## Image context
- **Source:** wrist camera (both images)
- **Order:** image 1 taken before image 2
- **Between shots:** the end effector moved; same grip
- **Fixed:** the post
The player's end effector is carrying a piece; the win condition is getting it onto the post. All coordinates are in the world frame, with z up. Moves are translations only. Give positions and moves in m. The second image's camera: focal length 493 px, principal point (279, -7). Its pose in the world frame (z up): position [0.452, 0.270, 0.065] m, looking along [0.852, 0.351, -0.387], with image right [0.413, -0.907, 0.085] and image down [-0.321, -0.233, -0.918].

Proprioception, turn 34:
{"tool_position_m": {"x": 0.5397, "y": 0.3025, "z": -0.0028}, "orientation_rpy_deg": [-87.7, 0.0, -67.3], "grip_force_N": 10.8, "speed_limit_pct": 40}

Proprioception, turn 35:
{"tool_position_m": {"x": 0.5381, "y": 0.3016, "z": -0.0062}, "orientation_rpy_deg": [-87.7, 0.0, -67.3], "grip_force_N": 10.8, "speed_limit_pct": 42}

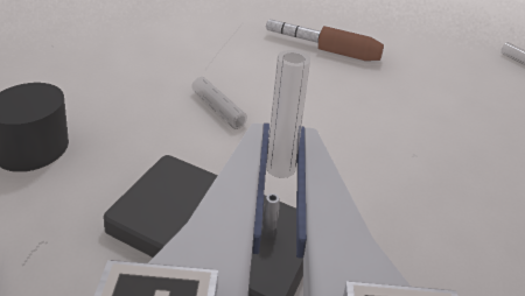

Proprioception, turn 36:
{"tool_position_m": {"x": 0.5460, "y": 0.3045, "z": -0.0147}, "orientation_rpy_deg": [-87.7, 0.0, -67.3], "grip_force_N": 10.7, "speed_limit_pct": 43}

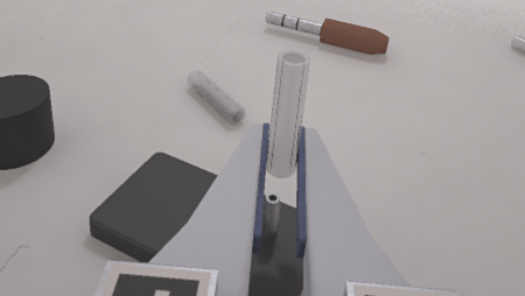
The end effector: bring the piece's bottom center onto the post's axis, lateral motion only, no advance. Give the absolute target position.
{"x": 0.5469, "y": 0.3060, "z": -0.0147}
